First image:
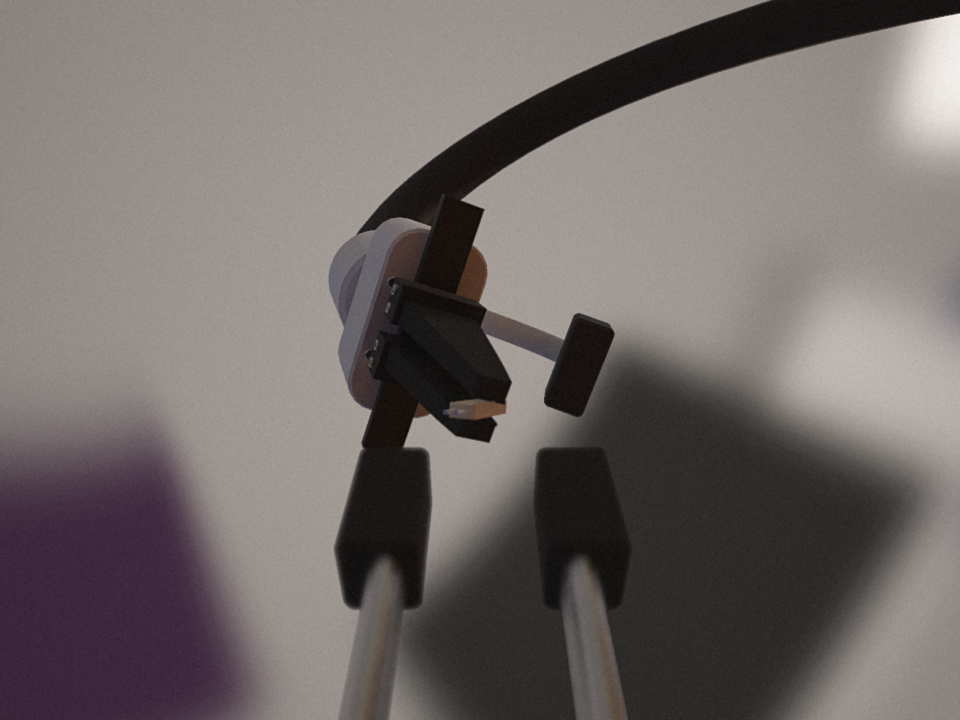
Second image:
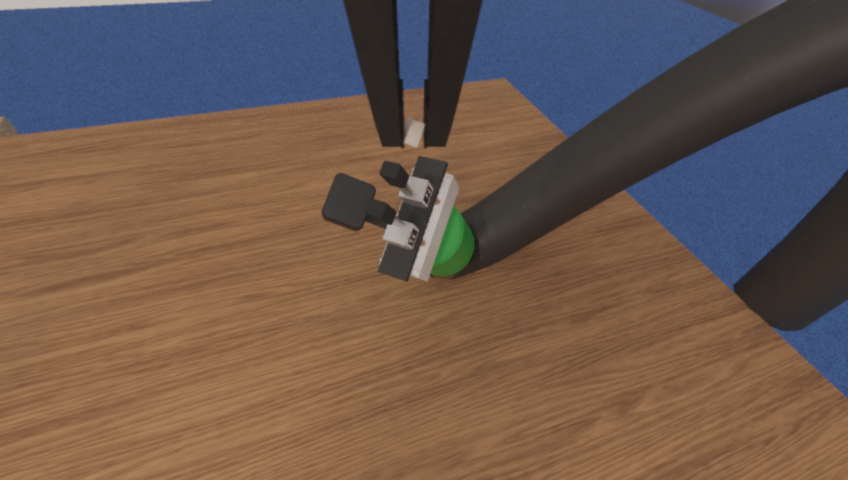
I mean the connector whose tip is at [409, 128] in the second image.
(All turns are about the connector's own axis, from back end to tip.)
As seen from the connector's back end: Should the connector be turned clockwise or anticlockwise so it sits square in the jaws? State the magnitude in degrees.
Anticlockwise, 21 degrees
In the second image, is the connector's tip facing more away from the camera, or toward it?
Away
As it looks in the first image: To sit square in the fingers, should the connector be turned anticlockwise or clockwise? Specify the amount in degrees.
Clockwise, 21 degrees
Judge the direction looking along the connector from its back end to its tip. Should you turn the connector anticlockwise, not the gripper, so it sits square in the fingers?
Yes
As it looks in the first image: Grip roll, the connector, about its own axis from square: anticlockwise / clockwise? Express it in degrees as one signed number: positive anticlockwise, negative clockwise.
+21
